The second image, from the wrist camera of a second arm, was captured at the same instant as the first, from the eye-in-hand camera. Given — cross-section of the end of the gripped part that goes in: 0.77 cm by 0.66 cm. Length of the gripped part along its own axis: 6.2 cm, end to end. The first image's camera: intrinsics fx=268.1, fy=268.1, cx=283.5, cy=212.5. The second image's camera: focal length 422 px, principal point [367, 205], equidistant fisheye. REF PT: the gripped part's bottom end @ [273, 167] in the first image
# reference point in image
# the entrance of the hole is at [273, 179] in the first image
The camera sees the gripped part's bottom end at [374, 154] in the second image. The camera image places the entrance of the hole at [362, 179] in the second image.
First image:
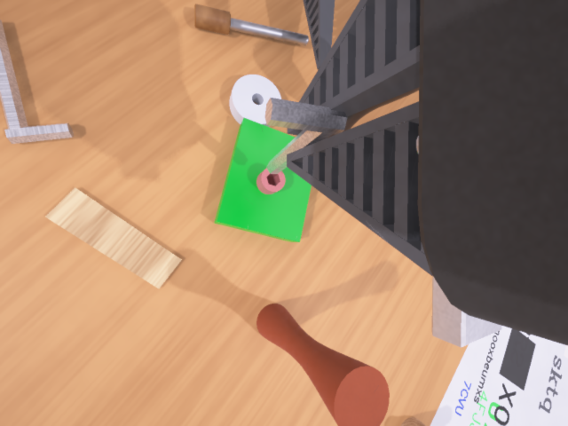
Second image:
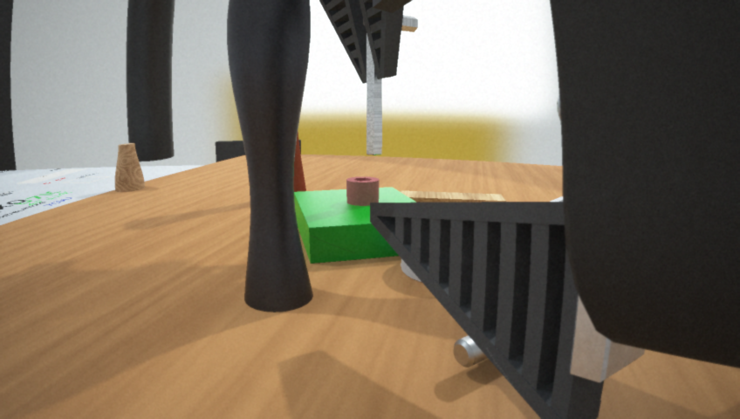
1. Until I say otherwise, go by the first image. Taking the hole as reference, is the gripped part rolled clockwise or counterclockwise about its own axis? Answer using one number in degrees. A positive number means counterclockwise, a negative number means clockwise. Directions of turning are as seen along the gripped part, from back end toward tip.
14

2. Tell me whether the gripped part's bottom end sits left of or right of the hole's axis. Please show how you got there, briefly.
Tip at [273, 167], hole at [273, 179]
Gap along the axis ≈ 11.1 mm
Pushed straight in, it lands at [266, 172]
Its miss has a component of 6.6 px left
Scale that way ≈ 1.71 px/mm
Offset = 6.6 / 1.71 = 3.9 mm
Answer: left

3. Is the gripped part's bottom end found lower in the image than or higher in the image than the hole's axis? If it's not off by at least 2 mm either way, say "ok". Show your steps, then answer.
Tip at [273, 167], hole at [273, 179]
Gap along the axis ≈ 11.1 mm
Pushed straight in, it lands at [266, 172]
Its miss has a component of 5.6 px up in the image
Scale that way ≈ 1.75 px/mm
Offset = 5.6 / 1.75 = 3.2 mm
Answer: higher
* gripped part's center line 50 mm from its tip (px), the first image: [317, 131]
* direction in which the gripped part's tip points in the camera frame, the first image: [-0.35, 0.10, 0.93]
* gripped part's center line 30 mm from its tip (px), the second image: [374, 84]
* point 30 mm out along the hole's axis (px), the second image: [362, 110]
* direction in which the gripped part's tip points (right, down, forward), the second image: [0.00, 0.97, 0.24]
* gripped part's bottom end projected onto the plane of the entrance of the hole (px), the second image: [374, 179]

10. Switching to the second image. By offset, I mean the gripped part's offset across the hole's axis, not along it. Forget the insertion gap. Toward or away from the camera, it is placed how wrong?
Too much toward the camera

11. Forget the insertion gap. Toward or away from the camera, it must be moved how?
Away from the camera
